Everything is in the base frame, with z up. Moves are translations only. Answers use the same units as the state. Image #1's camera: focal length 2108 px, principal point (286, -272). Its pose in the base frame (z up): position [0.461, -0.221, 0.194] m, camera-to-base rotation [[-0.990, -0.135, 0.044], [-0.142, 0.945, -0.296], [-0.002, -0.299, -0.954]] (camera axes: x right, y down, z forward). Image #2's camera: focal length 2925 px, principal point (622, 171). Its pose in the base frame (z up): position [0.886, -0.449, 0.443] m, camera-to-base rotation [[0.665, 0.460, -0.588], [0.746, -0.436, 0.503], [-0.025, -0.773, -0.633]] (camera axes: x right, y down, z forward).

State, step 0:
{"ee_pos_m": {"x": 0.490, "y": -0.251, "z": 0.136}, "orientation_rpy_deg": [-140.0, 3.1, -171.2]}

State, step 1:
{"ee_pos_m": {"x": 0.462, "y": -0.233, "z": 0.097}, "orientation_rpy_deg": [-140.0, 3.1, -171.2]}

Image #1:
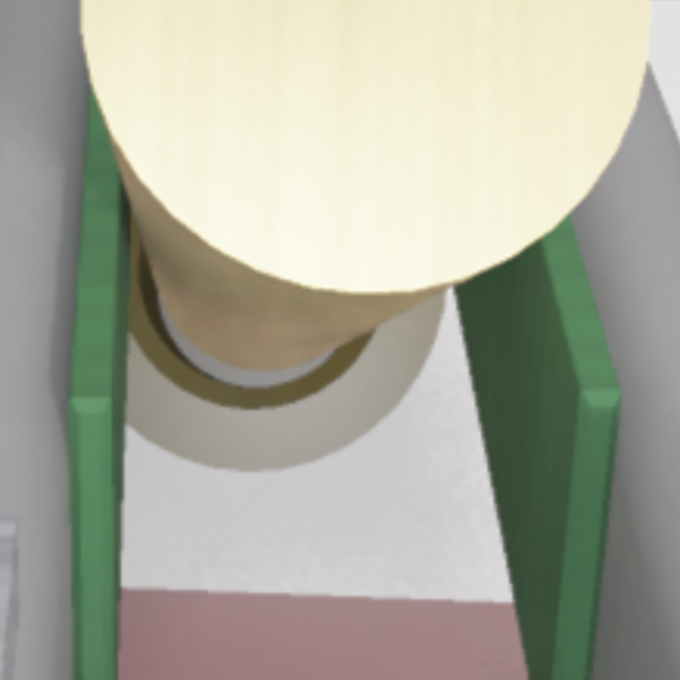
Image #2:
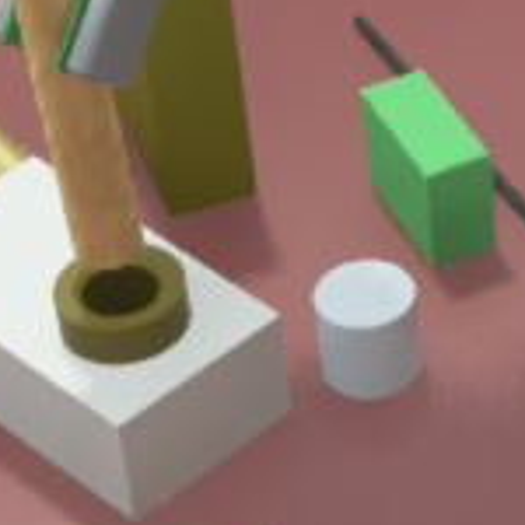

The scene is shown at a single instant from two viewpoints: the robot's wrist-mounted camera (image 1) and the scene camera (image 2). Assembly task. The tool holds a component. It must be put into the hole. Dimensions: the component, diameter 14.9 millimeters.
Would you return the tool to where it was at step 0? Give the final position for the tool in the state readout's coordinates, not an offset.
{"x": 0.490, "y": -0.251, "z": 0.136}
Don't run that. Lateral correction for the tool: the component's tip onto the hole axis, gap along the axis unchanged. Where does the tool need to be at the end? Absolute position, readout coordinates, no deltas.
{"x": 0.463, "y": -0.233, "z": 0.097}
